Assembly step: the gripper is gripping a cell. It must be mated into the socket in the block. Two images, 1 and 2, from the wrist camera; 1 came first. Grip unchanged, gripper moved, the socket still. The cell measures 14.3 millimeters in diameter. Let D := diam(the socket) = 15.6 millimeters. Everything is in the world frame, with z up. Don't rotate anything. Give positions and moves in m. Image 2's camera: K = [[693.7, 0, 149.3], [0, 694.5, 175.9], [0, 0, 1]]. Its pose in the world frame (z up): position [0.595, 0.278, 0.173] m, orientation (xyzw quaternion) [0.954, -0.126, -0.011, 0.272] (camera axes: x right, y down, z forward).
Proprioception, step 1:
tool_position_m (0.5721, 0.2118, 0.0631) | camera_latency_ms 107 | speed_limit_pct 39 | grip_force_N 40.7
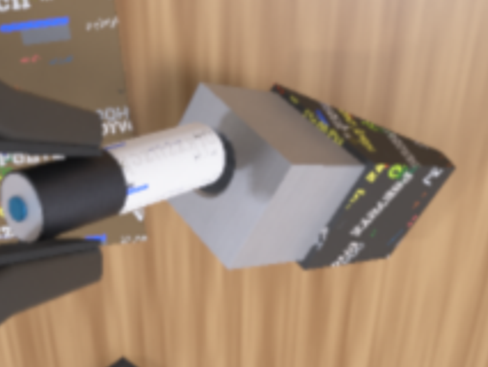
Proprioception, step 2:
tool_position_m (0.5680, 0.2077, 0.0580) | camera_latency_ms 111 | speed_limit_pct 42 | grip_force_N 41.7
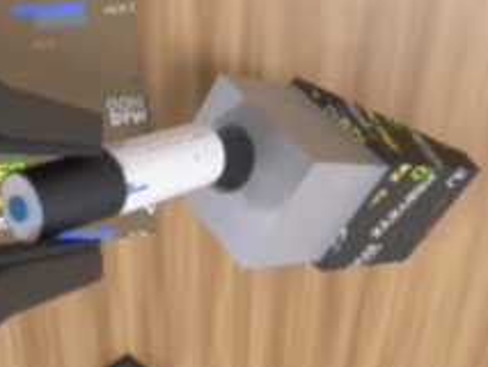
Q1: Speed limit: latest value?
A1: 42%

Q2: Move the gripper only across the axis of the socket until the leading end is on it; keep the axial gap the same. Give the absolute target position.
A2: (0.5683, 0.2073, 0.0588)

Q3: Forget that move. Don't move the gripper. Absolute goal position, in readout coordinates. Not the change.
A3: (0.5680, 0.2077, 0.0580)

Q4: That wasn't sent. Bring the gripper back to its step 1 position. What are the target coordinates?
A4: (0.5721, 0.2118, 0.0631)
